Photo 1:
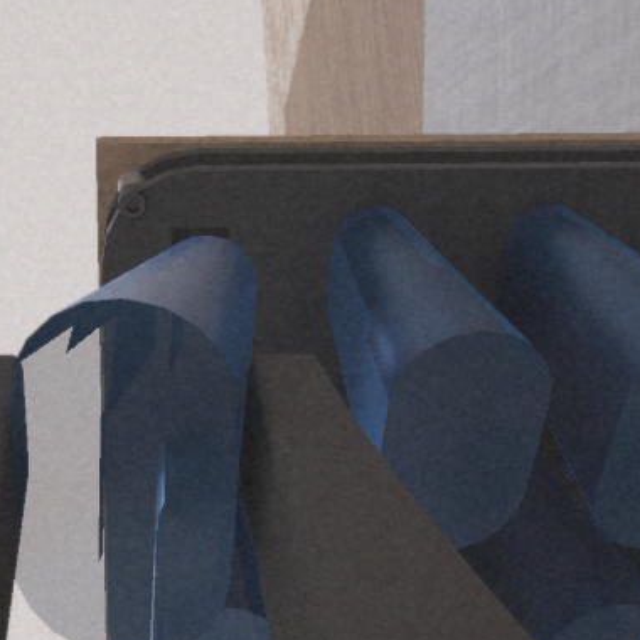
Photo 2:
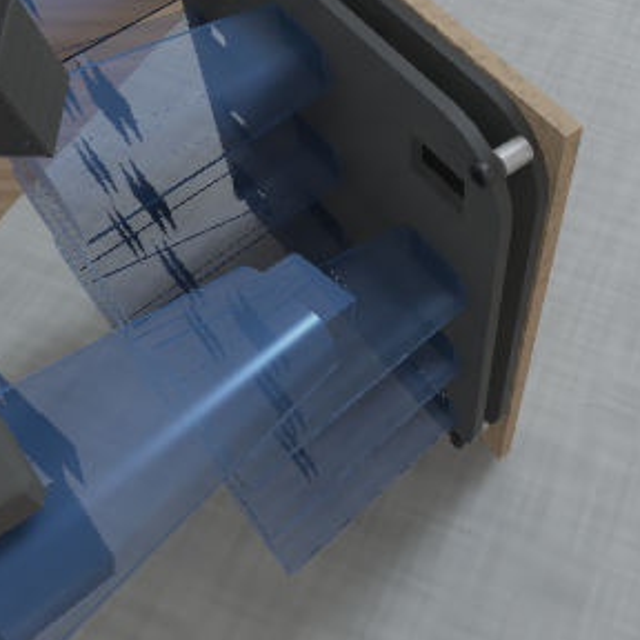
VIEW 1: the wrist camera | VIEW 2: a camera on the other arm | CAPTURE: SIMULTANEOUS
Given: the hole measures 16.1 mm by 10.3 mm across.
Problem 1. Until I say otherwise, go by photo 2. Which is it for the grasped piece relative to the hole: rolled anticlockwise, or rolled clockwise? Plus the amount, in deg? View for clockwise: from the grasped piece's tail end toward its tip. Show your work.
Across its tip, its midline runs from (295, 268) to (353, 312)
Matched to the hole, that would run from (295, 268) to (353, 312)
So it's rolled about 0°
So: 0°

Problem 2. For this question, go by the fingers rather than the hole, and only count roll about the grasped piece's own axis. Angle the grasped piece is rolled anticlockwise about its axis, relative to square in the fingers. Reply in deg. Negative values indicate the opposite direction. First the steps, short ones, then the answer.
Across its tip, its midline runs from (295, 268) to (353, 312)
Square in the fingers, that would run from (295, 269) to (353, 312)
So it's rolled about 1° clockwise
So: -1

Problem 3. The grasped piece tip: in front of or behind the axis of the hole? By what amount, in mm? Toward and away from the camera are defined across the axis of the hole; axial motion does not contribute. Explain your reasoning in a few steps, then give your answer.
Photo 2: tip at (324, 290), hole at (436, 174)
Photo 1: tip at (212, 303), hole at (200, 270)
Let g be the gap along the axis, d the offset away from photo 2's camera, and s the offset downward in photo 2
s ≈ 7.1 mm
In photo 2 it looks 26.4 mm out along the axis: 0.91 g + 0.42 d - 0.01 s = 26.4
In photo 1 it looks 1.0 mm across the axis (right is positive): 0.73 d + 0.68 s = 1.0
Solving: g = 31.5 mm, d = -5.2 mm
So: in front, 5.2 mm

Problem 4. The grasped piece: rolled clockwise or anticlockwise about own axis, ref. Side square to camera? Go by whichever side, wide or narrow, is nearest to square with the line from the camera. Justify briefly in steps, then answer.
Across its tip, its midline runs from (295, 268) to (353, 312)
Square to the camera, that would run from (300, 258) to (348, 322)
So it's rolled about 29° anticlockwise
So: anticlockwise

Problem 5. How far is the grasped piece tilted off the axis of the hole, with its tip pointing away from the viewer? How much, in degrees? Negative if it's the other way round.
16

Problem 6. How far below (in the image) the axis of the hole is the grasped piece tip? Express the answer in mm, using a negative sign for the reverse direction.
7.1

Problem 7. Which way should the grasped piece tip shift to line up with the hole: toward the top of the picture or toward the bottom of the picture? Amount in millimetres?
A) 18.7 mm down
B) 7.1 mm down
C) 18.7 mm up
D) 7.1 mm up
D

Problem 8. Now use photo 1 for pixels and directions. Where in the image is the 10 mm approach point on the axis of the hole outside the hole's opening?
(204, 294)

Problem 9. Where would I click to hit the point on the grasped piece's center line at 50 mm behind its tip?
(152, 424)

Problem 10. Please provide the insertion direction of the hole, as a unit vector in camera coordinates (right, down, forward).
[0.00, -0.55, 0.83]

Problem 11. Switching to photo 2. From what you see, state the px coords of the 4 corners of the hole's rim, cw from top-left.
(409, 130), (464, 182), (462, 217), (410, 166)

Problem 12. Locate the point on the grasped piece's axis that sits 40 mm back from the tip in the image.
(123, 437)

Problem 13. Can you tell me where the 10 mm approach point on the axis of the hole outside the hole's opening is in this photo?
(394, 199)

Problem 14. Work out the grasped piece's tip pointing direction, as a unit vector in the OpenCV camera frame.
[0.59, -0.50, 0.63]

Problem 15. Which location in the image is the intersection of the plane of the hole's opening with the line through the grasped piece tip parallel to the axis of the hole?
(466, 200)

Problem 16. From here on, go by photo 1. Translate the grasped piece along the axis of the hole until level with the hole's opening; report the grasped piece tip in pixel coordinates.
(198, 223)
